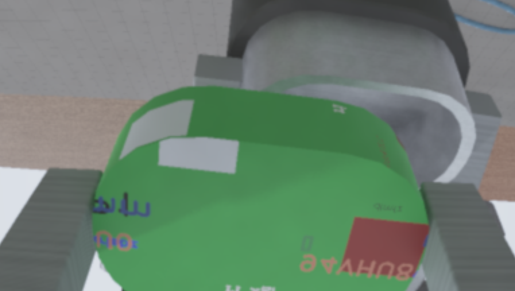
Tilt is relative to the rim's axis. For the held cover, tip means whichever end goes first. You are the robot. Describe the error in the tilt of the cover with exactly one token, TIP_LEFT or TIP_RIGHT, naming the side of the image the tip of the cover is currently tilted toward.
TIP_LEFT
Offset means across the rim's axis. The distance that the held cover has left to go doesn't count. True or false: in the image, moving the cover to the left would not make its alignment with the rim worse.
False
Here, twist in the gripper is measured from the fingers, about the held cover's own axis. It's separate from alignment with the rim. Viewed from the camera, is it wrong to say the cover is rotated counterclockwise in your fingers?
Yes
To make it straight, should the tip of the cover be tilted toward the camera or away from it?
The tip should be tilted 14° toward the camera.
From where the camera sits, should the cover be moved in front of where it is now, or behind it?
behind
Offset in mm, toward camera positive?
6.3 mm
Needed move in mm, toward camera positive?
-6.3 mm
